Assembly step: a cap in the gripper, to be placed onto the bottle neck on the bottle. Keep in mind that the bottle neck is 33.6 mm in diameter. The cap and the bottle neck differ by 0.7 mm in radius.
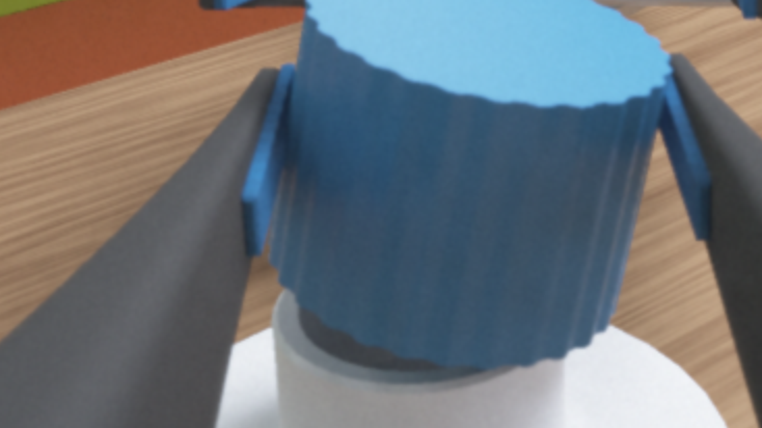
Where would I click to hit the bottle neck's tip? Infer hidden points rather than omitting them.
[417, 302]
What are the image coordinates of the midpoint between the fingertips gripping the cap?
[472, 81]
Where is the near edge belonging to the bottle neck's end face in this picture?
[420, 384]
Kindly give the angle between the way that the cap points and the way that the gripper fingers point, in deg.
89.2 degrees
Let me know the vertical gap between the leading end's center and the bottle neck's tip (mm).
4 mm
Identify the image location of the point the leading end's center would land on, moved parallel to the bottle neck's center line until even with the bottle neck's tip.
[444, 300]
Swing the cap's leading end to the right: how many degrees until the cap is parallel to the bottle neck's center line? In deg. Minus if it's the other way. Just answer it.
+12.1
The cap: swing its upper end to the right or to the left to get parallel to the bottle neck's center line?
left
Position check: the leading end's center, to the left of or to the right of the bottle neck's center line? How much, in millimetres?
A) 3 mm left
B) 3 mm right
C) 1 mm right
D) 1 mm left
B
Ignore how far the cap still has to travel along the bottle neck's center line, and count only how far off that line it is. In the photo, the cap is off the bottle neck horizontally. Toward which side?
The right side
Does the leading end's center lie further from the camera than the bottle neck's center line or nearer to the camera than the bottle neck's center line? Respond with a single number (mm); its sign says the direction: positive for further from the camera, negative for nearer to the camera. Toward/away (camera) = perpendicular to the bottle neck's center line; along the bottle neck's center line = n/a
0
